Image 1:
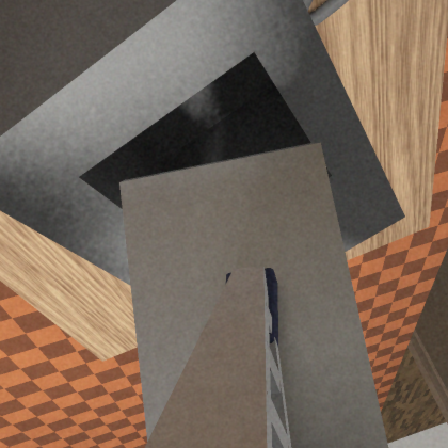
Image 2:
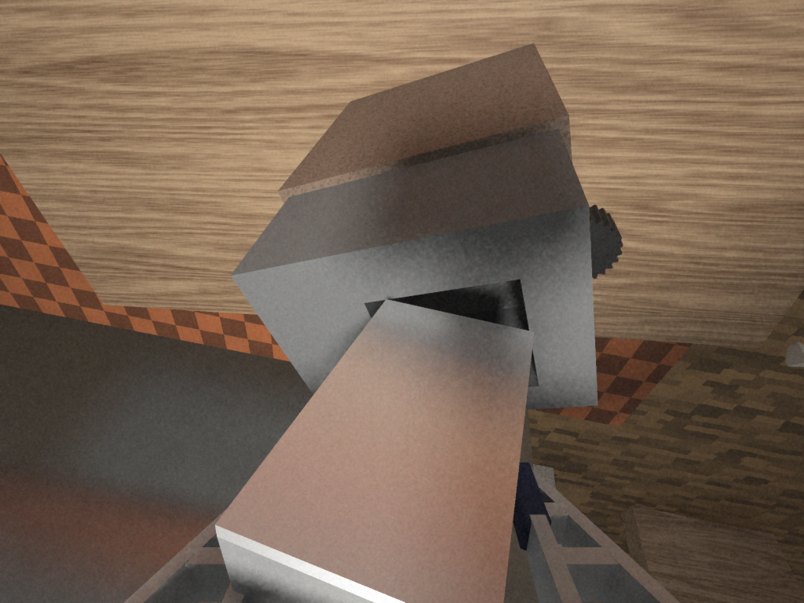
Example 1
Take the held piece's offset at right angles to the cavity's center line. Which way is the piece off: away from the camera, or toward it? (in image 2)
away
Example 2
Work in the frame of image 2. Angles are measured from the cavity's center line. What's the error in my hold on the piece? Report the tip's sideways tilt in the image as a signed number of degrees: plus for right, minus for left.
10.2°
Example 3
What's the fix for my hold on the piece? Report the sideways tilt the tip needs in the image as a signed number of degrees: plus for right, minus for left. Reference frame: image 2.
-10.2°
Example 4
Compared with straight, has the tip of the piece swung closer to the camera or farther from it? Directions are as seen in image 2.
farther
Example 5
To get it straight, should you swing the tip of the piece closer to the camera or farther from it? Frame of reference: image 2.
closer
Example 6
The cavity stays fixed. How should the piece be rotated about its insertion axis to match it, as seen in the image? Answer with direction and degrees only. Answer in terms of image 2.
counterclockwise 18.5 degrees
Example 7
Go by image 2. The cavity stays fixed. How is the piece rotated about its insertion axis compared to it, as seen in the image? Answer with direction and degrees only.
clockwise 18.5 degrees
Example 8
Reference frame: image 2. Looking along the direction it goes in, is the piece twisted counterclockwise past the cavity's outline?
No.
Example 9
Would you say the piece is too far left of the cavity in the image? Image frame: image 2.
Yes
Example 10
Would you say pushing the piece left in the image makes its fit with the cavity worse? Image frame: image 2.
Yes
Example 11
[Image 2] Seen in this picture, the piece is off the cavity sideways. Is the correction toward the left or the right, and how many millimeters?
Toward the right, 1 mm
